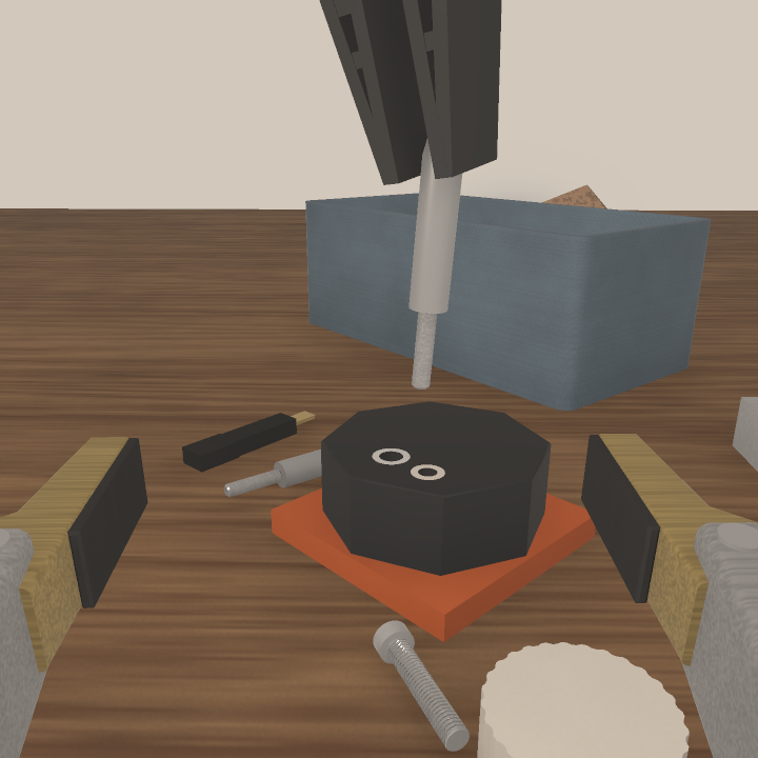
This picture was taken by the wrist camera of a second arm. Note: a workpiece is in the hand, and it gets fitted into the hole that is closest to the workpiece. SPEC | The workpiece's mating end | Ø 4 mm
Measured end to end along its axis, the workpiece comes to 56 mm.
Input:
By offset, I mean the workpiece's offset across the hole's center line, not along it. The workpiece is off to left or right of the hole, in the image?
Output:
Left
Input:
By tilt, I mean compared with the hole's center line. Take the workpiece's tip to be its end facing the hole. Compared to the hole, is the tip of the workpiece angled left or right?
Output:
Left.
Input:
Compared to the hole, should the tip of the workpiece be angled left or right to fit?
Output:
Right.
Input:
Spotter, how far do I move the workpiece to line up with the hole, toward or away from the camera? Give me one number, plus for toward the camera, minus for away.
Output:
-3 mm
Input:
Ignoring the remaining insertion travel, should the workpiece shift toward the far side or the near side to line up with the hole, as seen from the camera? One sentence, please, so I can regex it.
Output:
It should shift toward the far side.
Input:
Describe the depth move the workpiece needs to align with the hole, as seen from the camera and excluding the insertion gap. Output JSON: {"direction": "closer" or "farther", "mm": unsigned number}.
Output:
{"direction": "farther", "mm": 3}
